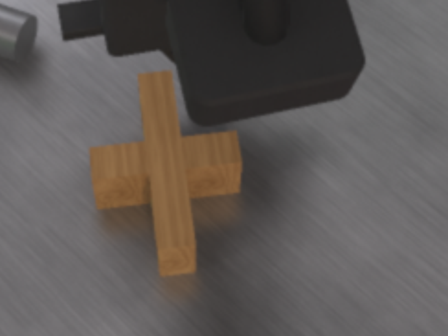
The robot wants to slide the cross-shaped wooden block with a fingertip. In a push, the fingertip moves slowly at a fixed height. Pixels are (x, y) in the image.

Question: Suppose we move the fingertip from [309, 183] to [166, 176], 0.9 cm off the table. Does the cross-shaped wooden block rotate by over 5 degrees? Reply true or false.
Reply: false

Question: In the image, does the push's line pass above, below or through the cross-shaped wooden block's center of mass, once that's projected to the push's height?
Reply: Through it

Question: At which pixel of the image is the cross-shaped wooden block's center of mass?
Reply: [165, 170]

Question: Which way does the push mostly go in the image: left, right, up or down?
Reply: left
